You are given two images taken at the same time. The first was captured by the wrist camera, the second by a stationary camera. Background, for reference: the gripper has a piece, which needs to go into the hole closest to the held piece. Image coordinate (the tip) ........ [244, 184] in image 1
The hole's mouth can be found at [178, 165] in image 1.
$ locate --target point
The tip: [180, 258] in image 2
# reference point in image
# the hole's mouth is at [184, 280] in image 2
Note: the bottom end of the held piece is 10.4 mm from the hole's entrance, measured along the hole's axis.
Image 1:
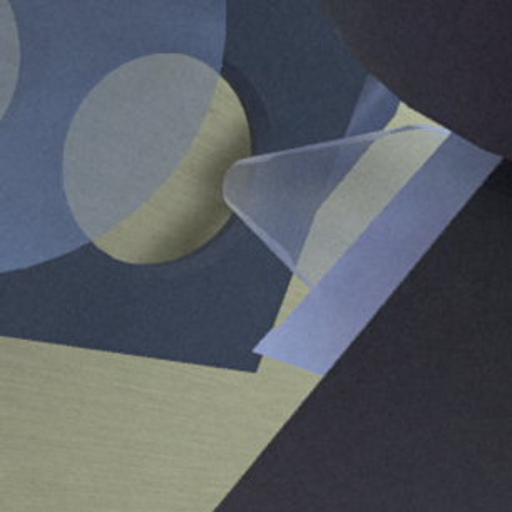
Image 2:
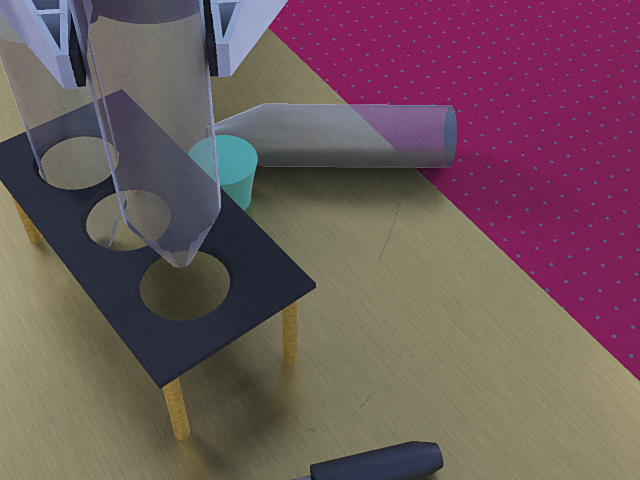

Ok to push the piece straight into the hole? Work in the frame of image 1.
Yes. It's lined up and straight, so push it straight in.
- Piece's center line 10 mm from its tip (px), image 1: [311, 205]
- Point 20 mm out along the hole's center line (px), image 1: [309, 205]
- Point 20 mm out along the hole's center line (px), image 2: [177, 237]
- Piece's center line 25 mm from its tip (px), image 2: [171, 200]
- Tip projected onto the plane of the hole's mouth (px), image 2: [184, 280]
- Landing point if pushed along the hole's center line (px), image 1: [178, 164]
